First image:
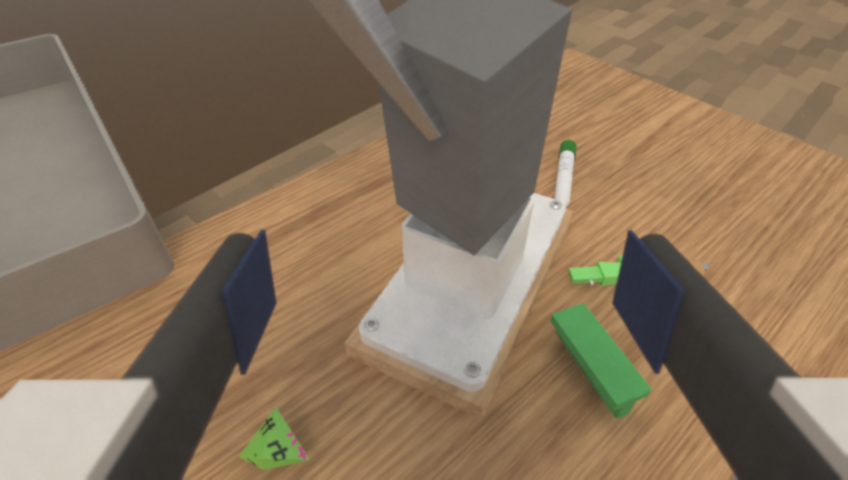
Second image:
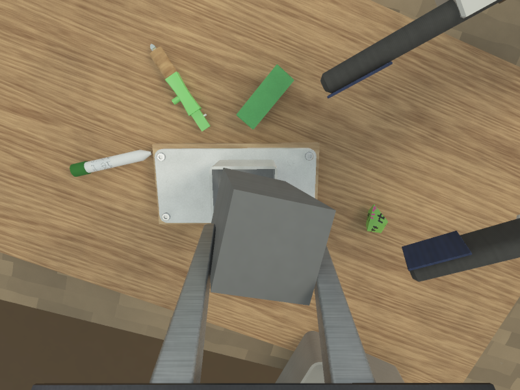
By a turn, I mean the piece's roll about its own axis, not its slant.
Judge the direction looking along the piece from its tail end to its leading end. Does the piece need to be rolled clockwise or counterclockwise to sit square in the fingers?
counterclockwise

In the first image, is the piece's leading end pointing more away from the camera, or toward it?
away

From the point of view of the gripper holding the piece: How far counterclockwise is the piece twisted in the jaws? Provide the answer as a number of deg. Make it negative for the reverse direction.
-13.8
